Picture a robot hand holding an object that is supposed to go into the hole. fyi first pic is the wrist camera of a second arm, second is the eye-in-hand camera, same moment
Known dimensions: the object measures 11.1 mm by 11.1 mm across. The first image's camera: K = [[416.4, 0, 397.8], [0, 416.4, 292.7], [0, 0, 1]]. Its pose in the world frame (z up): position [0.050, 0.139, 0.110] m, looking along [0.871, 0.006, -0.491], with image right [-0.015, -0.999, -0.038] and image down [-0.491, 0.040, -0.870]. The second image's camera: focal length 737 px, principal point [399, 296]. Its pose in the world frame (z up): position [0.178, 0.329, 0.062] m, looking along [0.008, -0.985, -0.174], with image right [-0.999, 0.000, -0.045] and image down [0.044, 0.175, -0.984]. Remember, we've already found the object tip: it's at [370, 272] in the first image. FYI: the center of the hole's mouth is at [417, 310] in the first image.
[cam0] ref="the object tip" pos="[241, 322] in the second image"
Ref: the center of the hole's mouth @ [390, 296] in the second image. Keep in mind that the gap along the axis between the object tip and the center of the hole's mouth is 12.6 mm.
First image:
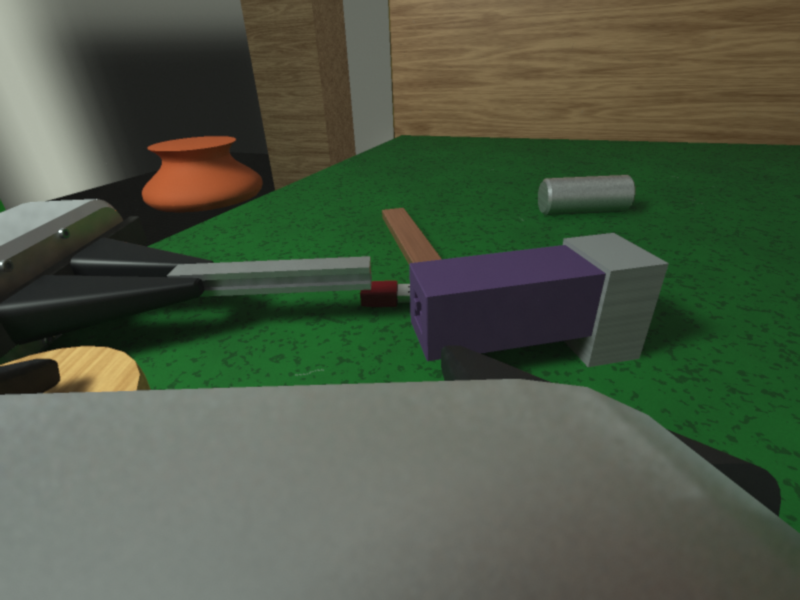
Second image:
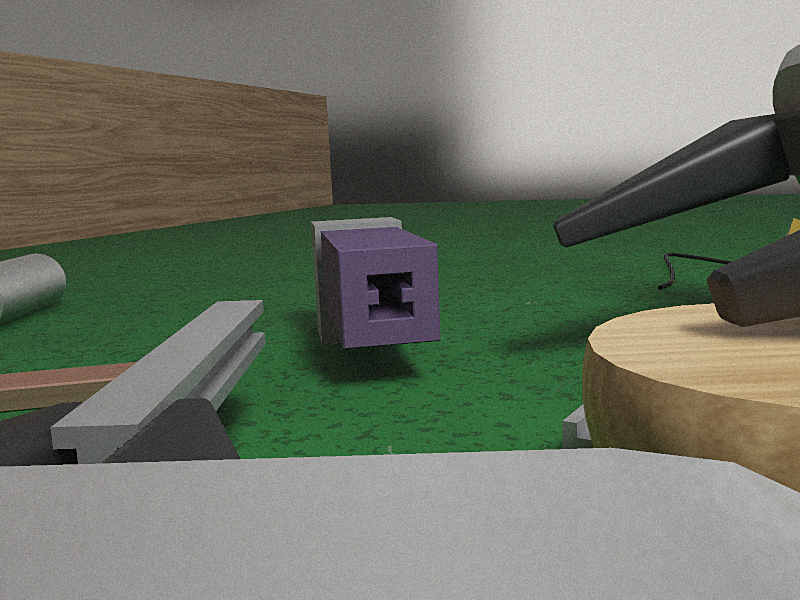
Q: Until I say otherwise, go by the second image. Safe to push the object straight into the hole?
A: No. Tilt the object's tail end 10° to the right, pivoting on its tip. Move the object 39.1 mm to the right and 3.2 mm toward the top of the picture. Then slide it straight in.

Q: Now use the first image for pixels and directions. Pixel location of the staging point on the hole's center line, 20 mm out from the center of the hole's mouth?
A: [364, 318]

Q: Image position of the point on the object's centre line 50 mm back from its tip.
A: [260, 277]

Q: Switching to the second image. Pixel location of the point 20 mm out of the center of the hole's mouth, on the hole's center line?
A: [403, 310]

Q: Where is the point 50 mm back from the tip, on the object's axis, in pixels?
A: [183, 381]

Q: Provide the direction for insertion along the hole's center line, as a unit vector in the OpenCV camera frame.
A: [-0.17, -0.16, 0.97]

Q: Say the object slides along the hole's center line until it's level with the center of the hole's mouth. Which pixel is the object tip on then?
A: [243, 313]

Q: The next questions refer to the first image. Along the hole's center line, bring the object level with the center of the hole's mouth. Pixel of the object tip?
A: [397, 269]
